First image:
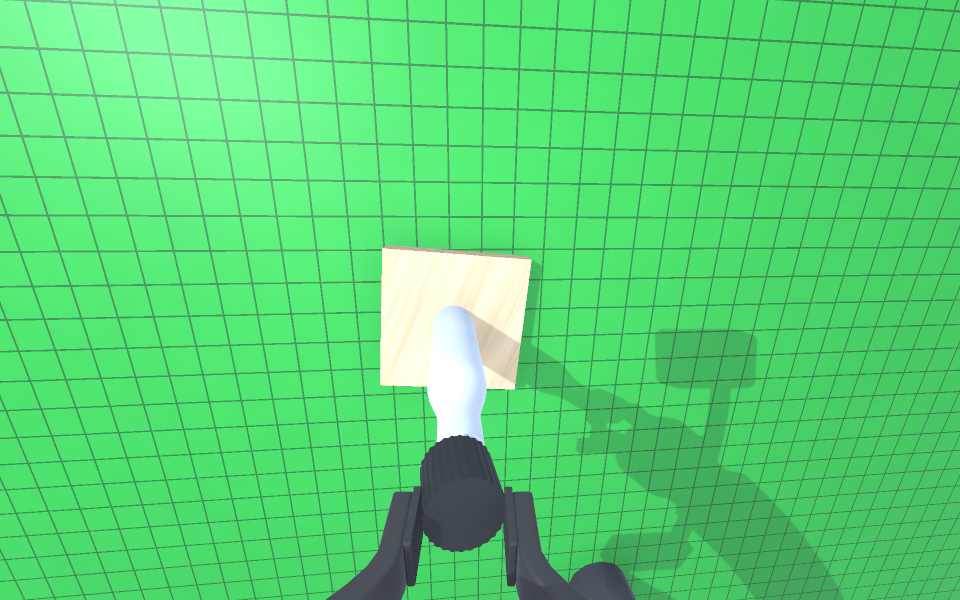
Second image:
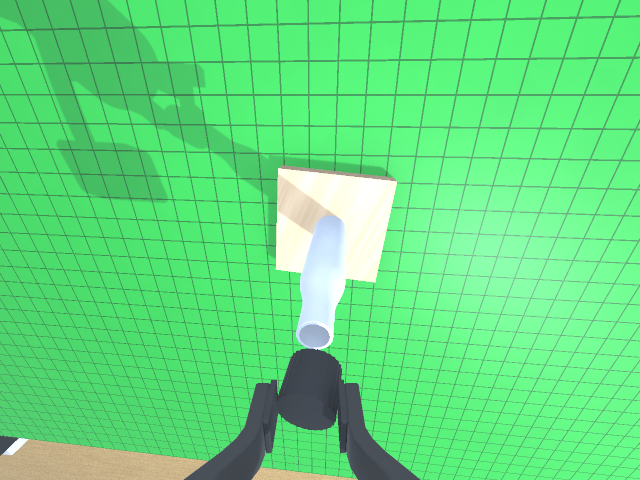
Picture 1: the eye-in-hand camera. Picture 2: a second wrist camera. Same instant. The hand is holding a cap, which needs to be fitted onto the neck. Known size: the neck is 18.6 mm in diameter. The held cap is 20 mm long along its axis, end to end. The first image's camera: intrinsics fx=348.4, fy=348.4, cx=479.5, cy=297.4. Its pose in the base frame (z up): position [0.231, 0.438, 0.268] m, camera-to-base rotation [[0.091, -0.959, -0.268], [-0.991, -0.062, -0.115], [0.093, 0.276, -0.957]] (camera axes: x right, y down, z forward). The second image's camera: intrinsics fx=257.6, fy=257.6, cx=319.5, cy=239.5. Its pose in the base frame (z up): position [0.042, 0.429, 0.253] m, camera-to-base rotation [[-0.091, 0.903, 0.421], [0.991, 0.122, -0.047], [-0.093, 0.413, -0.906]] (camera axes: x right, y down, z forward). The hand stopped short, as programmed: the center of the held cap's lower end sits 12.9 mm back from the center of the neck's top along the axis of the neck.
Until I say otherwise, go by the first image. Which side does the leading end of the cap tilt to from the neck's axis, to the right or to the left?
Left
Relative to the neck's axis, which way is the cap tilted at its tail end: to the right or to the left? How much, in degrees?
5.8 degrees right
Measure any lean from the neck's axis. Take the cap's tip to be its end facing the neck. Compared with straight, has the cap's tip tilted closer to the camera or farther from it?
Farther from the camera.
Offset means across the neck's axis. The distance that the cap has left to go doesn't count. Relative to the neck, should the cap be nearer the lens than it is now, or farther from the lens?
Farther
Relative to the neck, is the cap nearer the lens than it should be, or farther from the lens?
Nearer
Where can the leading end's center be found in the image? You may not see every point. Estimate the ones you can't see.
[456, 467]
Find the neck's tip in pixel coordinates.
[461, 453]
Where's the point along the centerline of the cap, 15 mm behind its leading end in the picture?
[462, 501]
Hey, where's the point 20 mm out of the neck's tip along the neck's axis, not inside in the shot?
[463, 497]
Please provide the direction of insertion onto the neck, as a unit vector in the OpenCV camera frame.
[-0.09, -0.28, 0.96]
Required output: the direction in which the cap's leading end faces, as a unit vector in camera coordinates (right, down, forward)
[-0.19, -0.20, 0.96]
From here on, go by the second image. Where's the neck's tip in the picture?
[314, 336]
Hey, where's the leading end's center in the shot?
[315, 366]
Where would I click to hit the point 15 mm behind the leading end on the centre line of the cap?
[308, 399]
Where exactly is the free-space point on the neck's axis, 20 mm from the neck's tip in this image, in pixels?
[309, 371]
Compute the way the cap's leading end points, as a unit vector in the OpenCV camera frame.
[0.19, -0.48, 0.86]
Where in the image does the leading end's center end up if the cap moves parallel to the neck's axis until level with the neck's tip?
[318, 344]
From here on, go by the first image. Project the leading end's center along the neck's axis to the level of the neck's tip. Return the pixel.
[455, 442]
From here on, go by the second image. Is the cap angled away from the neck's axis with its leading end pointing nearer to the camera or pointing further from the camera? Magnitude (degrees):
5.1 degrees nearer
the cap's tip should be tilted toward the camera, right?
no
